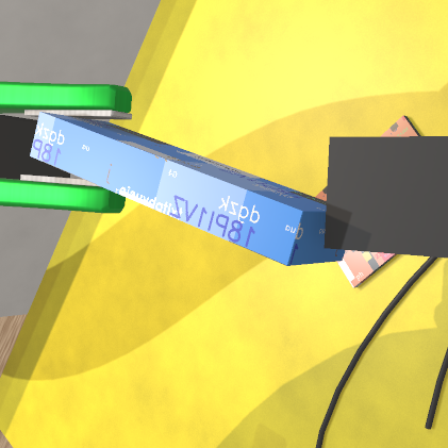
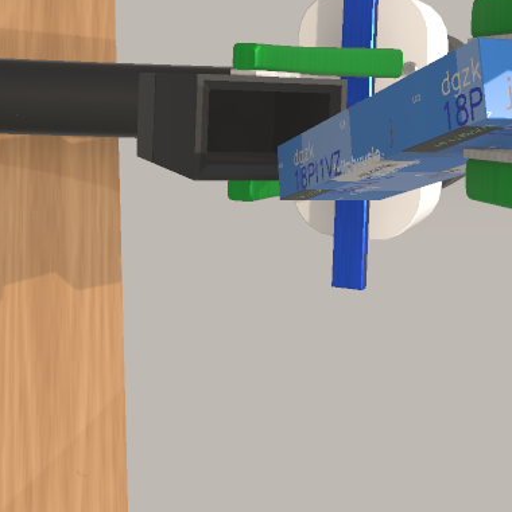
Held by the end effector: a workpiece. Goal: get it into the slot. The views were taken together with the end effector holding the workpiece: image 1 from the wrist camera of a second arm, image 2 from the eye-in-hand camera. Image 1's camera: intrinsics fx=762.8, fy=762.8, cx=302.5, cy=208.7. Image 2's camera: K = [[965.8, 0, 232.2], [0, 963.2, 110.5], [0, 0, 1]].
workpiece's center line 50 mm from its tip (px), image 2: (439, 128)
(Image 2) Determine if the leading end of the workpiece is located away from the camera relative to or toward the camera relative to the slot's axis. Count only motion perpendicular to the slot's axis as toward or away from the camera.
away
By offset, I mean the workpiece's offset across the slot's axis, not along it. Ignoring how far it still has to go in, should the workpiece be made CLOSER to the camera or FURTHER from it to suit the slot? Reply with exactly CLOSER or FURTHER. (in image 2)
CLOSER
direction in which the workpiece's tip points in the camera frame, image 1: [0.81, 0.31, -0.49]
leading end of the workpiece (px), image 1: (324, 237)
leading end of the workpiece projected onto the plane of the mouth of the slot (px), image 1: (335, 238)
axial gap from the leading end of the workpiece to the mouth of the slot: 0.0029 m
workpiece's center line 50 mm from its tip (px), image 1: (158, 172)
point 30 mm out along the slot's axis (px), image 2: (324, 138)
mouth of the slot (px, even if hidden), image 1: (364, 195)
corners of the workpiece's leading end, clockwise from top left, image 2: (277, 146), (375, 149), (378, 200), (279, 200)
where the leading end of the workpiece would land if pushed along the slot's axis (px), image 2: (323, 172)
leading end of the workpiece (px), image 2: (328, 174)
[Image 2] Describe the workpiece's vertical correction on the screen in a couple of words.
Move it up
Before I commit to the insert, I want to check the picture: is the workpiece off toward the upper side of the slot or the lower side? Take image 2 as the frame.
It's off toward the lower side in the picture.
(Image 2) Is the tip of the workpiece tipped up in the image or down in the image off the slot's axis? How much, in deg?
down, 15 deg
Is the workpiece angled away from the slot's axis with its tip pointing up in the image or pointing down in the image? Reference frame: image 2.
down
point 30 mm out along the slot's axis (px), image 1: (257, 191)
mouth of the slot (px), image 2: (272, 128)
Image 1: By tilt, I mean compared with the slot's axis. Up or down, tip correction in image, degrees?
Up 15°
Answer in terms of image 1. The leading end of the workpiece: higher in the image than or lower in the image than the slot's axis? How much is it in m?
lower, 0.0099 m
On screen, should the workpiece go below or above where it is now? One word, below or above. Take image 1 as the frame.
above
